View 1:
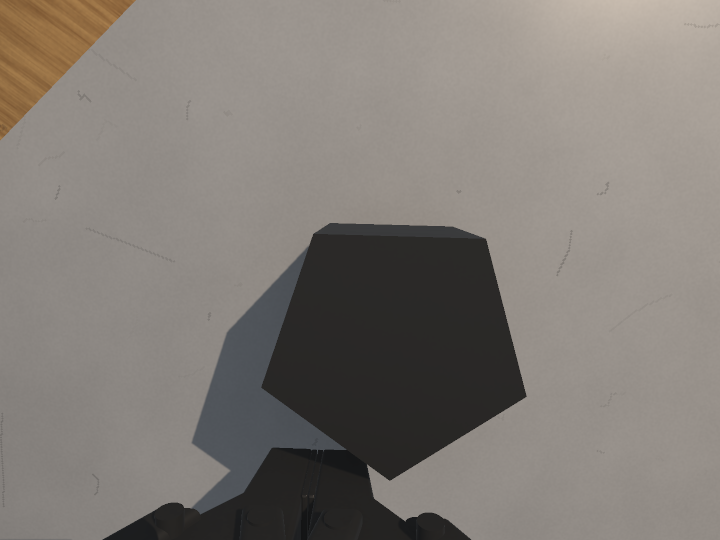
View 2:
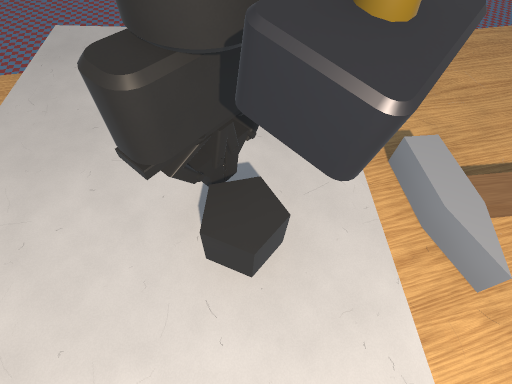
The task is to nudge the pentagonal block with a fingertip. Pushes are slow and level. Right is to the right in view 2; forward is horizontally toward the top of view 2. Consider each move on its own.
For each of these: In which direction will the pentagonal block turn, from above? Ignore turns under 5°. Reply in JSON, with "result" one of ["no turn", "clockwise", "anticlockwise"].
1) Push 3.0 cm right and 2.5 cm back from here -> {"result": "clockwise"}
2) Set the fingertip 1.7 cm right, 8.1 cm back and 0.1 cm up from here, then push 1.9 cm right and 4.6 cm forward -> {"result": "anticlockwise"}
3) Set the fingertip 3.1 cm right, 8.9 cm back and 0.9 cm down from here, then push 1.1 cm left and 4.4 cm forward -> {"result": "no turn"}
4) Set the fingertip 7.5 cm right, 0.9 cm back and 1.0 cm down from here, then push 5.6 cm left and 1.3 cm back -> {"result": "anticlockwise"}
